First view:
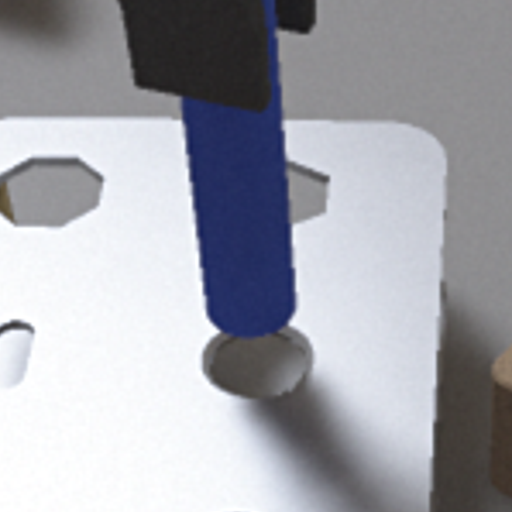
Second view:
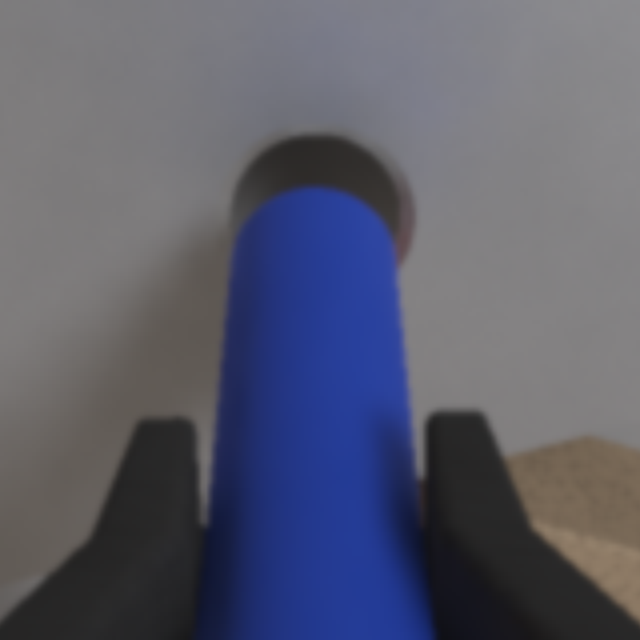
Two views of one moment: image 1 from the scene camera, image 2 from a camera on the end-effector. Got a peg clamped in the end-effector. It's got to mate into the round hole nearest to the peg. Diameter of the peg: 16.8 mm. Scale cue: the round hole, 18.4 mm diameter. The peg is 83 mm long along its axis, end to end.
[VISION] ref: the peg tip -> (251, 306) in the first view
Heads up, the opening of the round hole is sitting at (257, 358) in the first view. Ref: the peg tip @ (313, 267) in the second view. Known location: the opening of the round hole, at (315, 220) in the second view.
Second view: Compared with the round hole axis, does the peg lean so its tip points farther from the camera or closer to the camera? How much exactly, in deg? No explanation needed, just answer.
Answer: 0 degrees
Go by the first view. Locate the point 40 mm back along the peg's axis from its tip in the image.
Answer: (233, 125)
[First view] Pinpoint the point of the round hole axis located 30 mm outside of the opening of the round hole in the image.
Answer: (245, 233)
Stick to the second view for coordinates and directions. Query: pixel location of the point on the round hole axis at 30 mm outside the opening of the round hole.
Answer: (315, 338)
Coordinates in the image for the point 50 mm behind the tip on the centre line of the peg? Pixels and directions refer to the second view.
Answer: (313, 514)
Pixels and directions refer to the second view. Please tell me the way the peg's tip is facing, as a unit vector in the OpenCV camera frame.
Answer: [0.03, -0.53, 0.85]
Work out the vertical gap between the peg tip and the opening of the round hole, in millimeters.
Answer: 13.1 mm
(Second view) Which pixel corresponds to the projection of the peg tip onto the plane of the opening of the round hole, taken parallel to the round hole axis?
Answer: (313, 220)
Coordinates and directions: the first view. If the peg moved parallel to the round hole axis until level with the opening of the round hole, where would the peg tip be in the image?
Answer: (256, 359)
